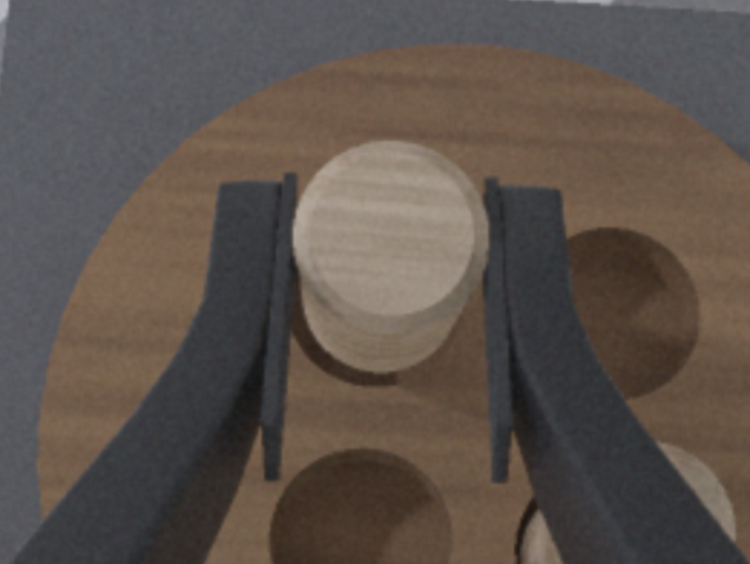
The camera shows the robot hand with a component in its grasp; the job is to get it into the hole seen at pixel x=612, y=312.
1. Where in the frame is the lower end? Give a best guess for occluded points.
[380, 295]
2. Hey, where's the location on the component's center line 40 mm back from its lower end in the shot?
[391, 239]
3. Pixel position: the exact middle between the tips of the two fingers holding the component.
[390, 204]
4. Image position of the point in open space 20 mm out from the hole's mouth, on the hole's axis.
[637, 273]
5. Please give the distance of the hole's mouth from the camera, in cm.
20.2 cm
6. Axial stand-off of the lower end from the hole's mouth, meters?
Can't tell exactly from nearly end-on: roughly 0.0000 to 0.0100 m. A side view would help.
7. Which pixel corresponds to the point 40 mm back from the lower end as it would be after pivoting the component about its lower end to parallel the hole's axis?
[382, 200]
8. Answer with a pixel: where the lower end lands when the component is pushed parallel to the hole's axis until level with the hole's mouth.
[380, 306]
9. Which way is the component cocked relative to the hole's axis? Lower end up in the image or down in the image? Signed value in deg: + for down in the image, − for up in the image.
-5
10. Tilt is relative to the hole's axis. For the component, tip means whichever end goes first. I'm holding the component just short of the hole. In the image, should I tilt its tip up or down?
Down
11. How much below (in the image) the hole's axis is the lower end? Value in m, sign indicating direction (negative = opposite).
-0.0006
